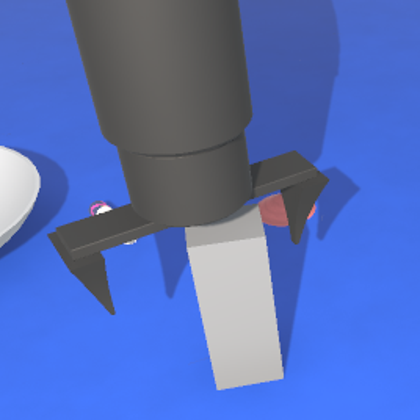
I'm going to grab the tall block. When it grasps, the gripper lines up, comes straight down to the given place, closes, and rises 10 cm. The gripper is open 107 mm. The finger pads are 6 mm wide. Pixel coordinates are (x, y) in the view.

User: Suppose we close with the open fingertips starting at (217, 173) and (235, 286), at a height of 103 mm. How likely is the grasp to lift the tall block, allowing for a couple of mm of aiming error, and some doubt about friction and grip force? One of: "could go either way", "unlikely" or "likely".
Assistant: could go either way
